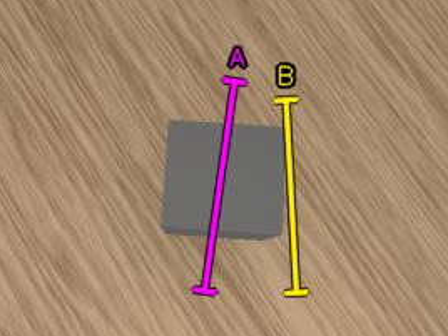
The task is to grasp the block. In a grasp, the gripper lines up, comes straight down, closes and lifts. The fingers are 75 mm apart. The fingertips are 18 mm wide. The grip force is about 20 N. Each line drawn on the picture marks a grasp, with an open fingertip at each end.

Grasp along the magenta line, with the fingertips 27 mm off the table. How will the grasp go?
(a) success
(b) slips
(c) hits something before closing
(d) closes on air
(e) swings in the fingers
a
